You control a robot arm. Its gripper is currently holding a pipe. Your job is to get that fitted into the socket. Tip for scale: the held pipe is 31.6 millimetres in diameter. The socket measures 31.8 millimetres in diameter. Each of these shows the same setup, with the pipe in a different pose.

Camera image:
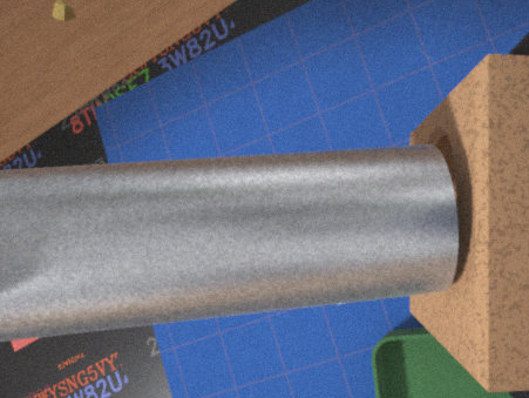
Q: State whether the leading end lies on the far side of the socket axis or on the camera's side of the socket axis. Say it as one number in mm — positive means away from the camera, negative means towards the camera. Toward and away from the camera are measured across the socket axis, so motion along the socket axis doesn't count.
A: -13.7
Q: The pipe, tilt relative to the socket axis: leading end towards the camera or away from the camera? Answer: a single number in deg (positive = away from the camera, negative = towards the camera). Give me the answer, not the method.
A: 2
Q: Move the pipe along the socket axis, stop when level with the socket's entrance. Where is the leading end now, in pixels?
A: (450, 218)
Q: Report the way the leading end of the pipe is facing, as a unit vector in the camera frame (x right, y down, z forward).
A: [0.99, -0.08, 0.15]

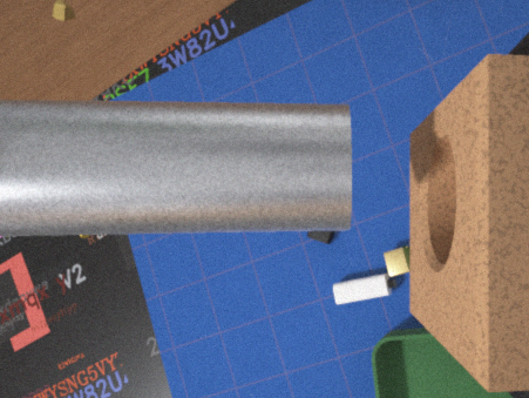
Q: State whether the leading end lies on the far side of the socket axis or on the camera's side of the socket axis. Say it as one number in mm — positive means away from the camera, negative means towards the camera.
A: 6.1
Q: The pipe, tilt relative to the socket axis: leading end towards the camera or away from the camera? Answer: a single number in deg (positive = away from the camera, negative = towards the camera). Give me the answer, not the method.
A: -1
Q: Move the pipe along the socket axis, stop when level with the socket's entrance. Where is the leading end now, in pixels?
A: (429, 169)
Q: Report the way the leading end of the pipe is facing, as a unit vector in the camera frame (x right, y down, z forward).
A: [0.99, -0.02, 0.10]

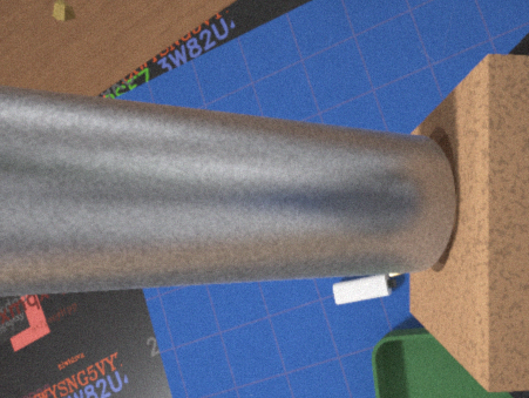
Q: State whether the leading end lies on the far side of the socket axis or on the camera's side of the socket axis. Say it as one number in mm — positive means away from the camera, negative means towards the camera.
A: -6.1
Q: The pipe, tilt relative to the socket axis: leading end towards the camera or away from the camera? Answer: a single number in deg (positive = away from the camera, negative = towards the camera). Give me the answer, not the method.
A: 22
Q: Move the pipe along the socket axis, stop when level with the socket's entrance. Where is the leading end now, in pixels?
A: (441, 204)
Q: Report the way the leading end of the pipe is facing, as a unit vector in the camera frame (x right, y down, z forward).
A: [0.88, 0.01, 0.47]

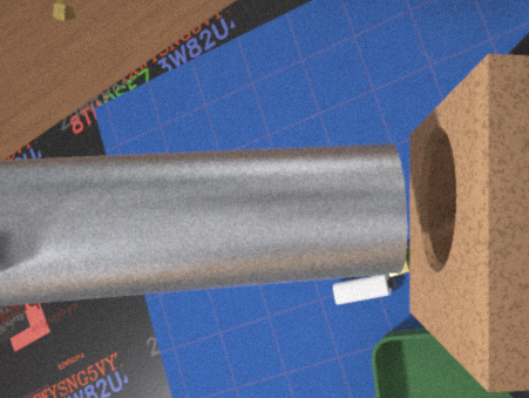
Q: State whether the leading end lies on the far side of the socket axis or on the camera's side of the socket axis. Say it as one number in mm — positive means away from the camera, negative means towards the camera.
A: -0.2
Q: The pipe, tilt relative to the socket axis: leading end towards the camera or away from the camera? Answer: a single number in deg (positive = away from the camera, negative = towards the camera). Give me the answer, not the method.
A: 1
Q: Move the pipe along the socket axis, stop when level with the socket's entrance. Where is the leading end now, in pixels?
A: (435, 208)
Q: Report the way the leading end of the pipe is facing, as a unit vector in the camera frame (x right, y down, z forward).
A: [0.99, -0.07, 0.13]

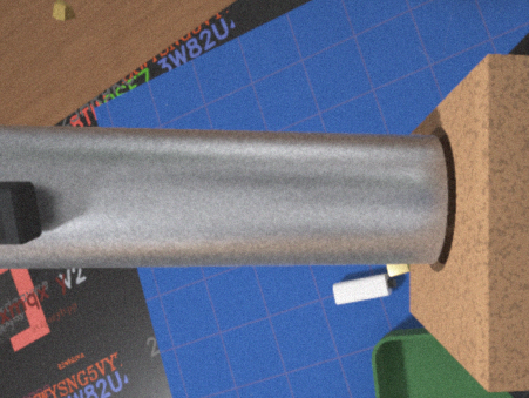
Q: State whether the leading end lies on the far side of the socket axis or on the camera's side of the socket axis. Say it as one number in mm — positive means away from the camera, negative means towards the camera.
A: 0.0
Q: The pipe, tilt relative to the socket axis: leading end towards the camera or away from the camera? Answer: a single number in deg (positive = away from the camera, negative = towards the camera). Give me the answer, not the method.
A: 0
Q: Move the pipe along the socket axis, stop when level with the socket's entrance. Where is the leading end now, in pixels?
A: (435, 200)
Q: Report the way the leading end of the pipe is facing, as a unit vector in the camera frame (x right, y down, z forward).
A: [0.99, 0.00, 0.12]

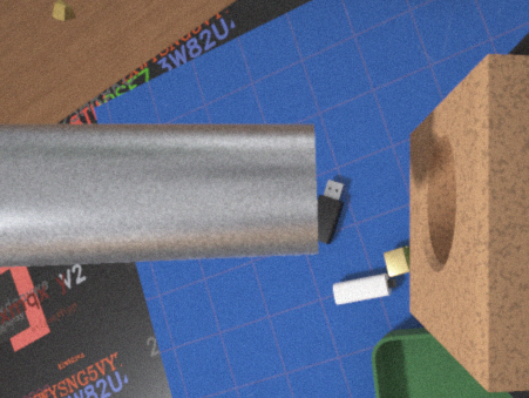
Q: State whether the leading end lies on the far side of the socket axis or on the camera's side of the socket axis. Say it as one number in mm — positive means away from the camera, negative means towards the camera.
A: 2.4
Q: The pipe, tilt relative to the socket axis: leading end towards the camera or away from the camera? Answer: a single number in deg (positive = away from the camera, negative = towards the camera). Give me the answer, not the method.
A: 1
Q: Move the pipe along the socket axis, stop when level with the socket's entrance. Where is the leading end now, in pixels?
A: (432, 190)
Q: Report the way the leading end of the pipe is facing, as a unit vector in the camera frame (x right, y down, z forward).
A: [0.99, -0.03, 0.14]
